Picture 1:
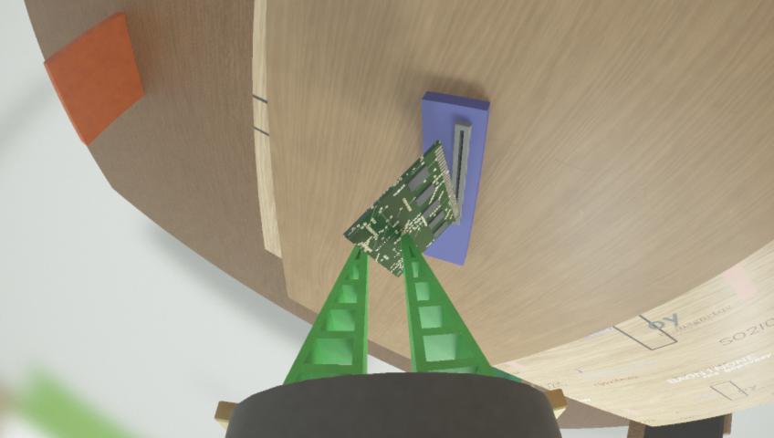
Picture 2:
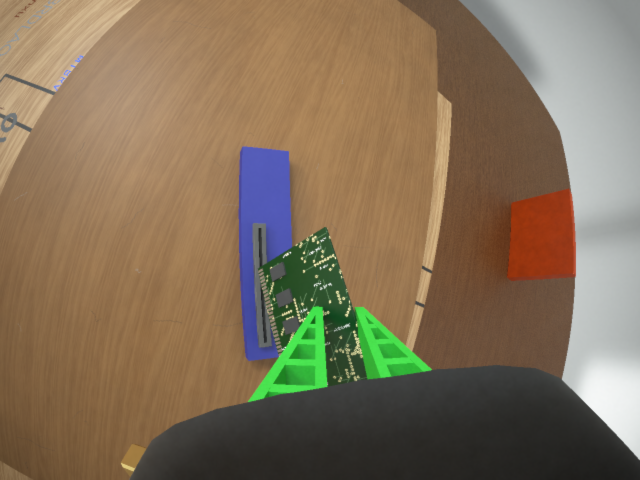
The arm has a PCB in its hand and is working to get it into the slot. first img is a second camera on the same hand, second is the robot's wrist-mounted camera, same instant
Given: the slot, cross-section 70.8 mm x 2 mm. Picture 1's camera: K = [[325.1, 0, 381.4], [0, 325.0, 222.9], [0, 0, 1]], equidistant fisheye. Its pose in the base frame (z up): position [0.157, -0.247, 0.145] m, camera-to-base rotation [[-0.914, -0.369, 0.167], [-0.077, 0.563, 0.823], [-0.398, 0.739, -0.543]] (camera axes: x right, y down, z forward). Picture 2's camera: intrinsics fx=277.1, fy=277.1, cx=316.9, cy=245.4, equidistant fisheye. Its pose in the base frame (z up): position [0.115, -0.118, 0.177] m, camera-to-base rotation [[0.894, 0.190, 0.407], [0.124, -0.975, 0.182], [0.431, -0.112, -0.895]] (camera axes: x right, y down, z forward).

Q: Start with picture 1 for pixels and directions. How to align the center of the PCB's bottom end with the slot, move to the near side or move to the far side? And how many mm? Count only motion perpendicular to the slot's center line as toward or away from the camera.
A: 23.1 mm to the far side
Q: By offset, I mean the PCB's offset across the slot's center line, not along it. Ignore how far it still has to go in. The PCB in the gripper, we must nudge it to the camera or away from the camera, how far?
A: Away from the camera, 23.1 mm.
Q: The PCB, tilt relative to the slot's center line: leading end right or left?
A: Right
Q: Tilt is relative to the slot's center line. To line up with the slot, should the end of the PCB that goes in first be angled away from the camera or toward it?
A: away
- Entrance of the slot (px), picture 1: (457,181)
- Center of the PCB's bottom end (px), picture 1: (451,184)
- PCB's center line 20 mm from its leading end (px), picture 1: (421,215)
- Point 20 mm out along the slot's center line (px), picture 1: (448,207)
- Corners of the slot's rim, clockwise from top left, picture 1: (459,131), (463,132), (455,220), (452,219)
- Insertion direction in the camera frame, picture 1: [0.40, -0.74, 0.54]
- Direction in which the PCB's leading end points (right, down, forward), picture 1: [0.70, -0.71, 0.04]
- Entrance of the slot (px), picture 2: (262,285)
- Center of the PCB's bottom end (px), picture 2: (273,331)
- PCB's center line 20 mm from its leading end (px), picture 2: (300,320)
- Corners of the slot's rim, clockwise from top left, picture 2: (258,229), (261,229), (267,340), (263,341)
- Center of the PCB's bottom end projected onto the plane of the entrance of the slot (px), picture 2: (260,323)
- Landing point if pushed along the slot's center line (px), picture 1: (464,150)
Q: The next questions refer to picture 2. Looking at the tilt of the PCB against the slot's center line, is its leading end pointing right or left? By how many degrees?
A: 25.6° left
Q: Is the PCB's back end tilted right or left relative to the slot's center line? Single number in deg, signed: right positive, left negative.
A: 25.6
